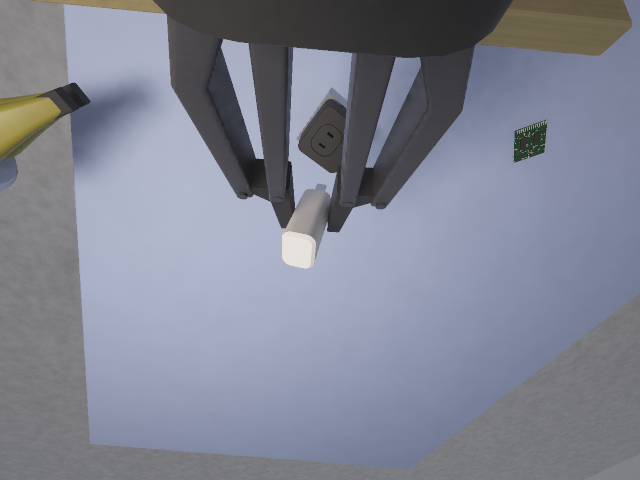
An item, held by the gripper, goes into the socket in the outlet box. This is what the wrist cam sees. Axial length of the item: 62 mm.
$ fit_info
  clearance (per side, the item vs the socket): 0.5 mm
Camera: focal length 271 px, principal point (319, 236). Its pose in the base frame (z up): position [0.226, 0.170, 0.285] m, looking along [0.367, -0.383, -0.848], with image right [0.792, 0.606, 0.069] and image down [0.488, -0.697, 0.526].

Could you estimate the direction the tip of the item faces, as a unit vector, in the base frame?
[0.13, 0.27, -0.95]

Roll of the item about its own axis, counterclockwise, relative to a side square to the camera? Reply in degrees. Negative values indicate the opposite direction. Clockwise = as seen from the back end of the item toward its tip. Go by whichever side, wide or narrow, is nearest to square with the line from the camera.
14

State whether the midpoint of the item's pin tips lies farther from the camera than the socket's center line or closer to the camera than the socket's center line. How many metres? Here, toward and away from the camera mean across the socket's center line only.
farther, 0.002 m

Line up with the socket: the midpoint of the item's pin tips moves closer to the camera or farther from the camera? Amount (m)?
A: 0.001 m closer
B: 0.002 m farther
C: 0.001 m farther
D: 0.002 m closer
D

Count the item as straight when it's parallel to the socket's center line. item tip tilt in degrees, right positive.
9

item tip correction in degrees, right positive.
-9

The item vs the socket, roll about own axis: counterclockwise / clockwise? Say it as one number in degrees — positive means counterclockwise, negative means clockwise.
33

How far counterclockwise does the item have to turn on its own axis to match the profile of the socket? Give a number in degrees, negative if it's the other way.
-33

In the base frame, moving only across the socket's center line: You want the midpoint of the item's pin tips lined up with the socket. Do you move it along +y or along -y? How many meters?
+y, 0.001 m

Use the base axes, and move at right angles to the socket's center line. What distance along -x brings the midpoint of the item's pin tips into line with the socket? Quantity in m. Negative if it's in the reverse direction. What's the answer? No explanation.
0.001

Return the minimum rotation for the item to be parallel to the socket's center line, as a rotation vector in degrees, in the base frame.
[-4, 8, 2]

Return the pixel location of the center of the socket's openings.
(326, 140)

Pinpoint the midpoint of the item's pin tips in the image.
(321, 193)

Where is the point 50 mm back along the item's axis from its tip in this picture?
(303, 238)

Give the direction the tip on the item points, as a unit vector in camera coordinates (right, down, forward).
[0.20, -0.62, 0.76]

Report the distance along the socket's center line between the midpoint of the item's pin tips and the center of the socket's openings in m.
0.087 m

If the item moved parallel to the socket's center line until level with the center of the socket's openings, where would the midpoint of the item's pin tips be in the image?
(326, 142)

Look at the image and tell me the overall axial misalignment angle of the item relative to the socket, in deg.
9°
